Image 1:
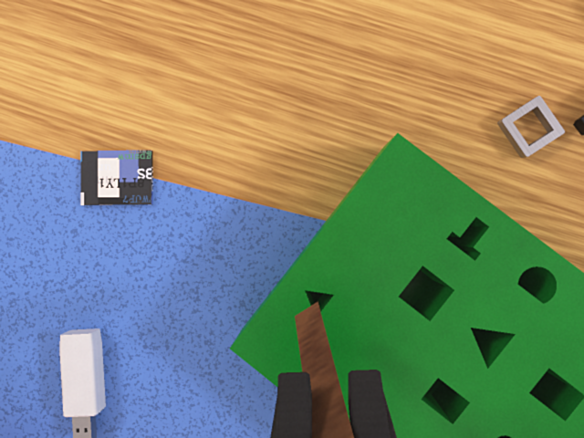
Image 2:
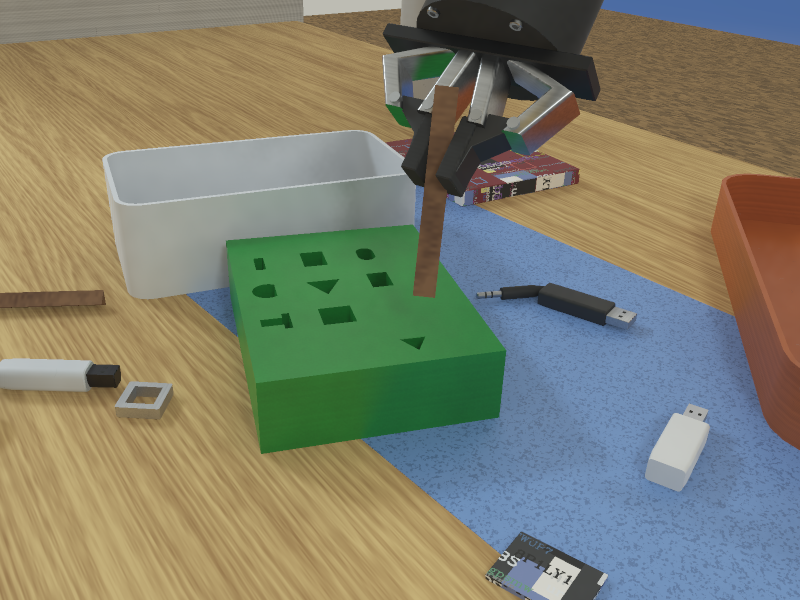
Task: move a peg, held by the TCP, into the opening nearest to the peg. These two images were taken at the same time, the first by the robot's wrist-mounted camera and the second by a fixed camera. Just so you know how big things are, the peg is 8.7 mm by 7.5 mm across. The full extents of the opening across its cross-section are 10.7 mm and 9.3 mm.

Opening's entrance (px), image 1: (318, 301)
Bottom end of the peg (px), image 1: (310, 314)
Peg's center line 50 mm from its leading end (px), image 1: (332, 417)
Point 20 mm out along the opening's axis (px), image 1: (319, 311)
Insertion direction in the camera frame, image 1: [0.06, 0.01, 1.00]
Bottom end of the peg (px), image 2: (423, 295)
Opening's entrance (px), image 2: (414, 341)
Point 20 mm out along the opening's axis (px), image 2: (416, 298)
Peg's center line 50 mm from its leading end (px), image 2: (438, 166)
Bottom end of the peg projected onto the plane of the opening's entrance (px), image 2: (421, 343)
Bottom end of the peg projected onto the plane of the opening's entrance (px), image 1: (310, 303)

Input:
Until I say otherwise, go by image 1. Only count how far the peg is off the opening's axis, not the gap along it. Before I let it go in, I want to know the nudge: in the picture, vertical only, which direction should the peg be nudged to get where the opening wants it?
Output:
Up

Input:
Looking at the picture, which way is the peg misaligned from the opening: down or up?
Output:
Down

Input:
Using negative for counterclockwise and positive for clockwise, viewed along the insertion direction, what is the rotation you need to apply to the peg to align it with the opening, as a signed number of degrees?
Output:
+41°

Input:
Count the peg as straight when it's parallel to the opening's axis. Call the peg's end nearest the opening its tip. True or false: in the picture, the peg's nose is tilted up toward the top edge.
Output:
True

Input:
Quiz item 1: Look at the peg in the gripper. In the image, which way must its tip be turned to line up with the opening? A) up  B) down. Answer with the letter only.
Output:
B

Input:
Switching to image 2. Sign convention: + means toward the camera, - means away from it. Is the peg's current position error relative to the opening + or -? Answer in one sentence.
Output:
The error is +.
